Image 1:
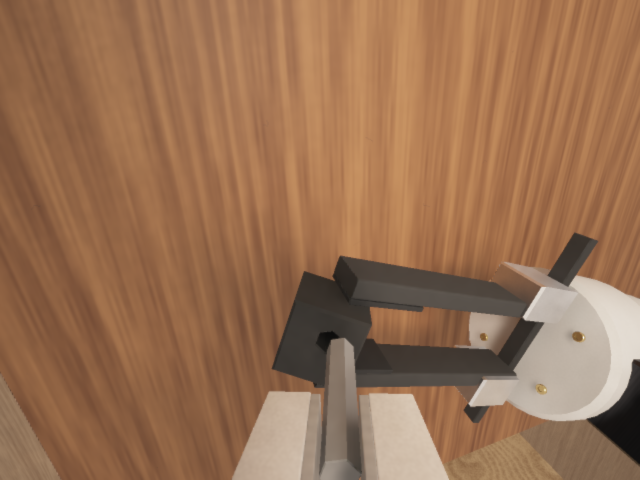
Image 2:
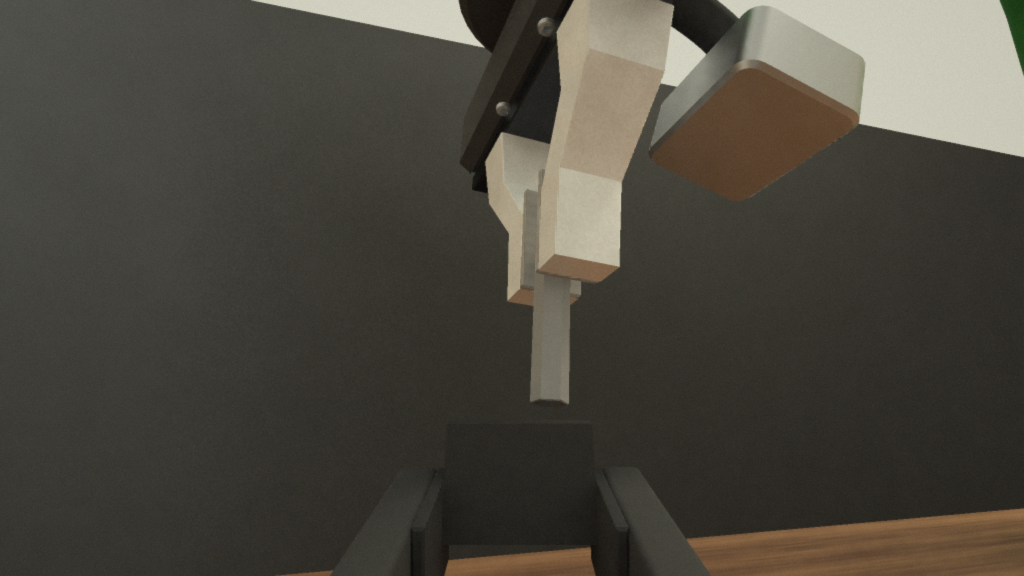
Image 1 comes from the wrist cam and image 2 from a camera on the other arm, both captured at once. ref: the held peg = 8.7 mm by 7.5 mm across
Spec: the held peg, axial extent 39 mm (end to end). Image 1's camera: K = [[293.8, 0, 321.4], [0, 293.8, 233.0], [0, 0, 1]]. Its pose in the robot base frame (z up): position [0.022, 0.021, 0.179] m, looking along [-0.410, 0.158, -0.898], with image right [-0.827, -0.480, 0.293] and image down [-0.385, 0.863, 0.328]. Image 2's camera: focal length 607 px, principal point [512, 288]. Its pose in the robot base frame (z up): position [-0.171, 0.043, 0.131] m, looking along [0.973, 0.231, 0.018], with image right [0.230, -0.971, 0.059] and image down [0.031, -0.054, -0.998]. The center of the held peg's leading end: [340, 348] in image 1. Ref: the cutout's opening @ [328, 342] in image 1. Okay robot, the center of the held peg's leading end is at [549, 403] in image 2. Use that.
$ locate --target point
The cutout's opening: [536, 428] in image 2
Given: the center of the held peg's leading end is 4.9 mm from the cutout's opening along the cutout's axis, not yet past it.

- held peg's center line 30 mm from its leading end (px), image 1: [340, 432]
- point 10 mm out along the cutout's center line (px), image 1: [326, 363]
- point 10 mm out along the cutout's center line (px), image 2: [535, 384]
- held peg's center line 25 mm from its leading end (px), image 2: [551, 299]
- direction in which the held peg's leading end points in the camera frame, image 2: [-0.05, 0.92, -0.38]
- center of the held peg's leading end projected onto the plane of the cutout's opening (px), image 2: [549, 426]
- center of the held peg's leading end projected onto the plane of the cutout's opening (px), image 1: [340, 338]

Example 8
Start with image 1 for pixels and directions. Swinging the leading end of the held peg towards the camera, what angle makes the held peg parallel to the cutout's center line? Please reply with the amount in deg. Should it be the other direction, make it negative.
3

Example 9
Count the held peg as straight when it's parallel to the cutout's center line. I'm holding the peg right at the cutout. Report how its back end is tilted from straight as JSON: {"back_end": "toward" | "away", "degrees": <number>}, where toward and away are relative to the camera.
{"back_end": "toward", "degrees": 3}

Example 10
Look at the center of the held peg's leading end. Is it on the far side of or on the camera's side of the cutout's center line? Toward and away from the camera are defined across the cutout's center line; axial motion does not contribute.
camera's side

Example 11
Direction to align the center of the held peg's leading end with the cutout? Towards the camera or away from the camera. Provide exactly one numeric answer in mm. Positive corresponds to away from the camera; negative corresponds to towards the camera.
2

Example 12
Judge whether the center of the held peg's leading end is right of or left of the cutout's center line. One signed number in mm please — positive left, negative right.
-4

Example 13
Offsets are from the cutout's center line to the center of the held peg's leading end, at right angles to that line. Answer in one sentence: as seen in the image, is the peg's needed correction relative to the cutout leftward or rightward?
Its needed correction is leftward.
